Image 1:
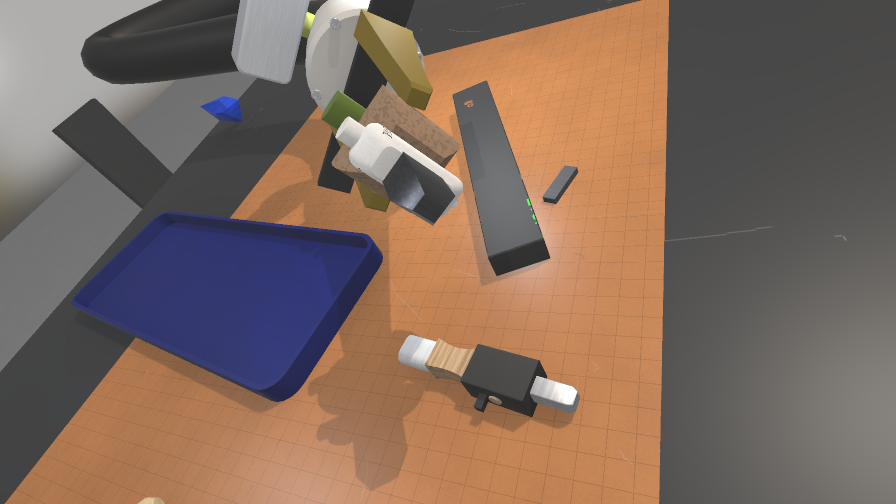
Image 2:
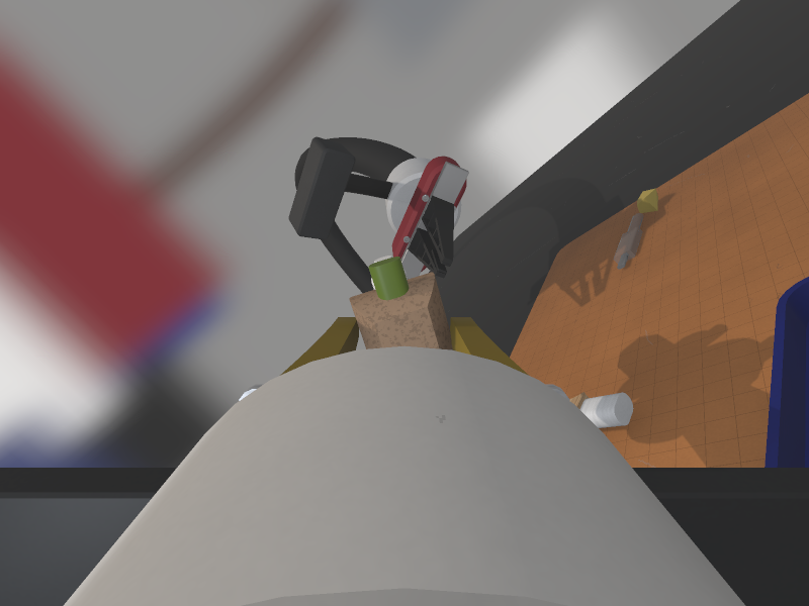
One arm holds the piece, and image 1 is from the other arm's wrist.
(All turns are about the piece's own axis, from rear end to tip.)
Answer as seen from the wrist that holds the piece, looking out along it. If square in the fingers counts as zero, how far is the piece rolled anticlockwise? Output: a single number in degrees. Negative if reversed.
16
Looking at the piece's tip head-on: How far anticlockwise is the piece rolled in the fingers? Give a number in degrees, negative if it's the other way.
-16
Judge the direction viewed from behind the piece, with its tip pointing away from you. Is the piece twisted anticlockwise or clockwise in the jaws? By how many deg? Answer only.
Anticlockwise, 16°
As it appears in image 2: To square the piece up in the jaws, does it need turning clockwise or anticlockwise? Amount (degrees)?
Clockwise, 16°
